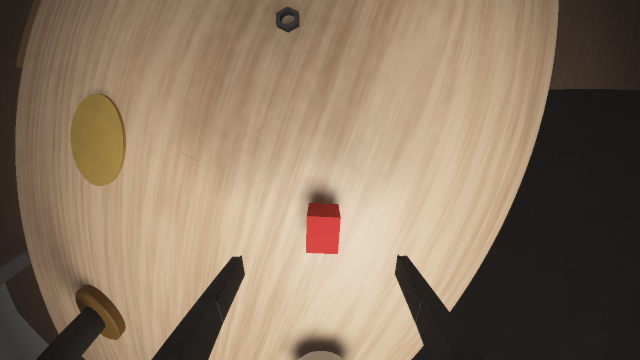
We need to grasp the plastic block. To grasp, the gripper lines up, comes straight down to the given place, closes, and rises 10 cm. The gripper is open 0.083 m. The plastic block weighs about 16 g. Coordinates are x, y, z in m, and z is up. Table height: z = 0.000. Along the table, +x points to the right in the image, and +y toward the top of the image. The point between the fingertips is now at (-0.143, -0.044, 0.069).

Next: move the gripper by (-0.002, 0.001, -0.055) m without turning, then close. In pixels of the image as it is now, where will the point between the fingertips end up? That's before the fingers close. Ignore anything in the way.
(318, 224)

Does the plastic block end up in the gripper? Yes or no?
Yes
